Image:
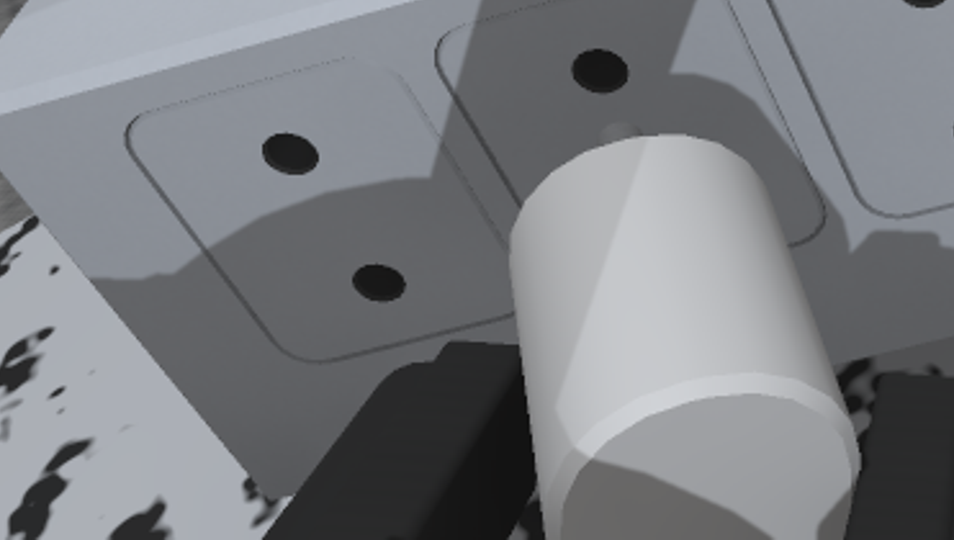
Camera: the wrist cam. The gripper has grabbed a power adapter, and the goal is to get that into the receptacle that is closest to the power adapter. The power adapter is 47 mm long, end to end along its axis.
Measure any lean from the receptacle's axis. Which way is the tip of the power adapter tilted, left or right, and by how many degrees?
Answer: Left, 14 degrees

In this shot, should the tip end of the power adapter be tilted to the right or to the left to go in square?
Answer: It should be tilted to the right.

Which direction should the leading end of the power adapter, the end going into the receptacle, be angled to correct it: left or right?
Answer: right

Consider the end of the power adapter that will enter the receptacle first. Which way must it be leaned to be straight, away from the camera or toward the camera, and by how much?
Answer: Toward the camera, 9°

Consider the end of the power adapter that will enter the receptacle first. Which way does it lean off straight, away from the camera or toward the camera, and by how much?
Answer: Away from the camera, 9°

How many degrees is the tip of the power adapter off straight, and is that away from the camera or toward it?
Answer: 9°, away from the camera

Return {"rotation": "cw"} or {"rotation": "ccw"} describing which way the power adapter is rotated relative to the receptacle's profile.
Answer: {"rotation": "cw"}

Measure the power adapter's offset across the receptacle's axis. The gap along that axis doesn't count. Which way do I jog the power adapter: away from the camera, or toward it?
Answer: toward

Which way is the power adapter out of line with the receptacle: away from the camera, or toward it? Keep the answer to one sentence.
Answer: It is out of line away from the camera.

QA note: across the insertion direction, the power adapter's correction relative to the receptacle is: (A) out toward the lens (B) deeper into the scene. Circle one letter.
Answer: A
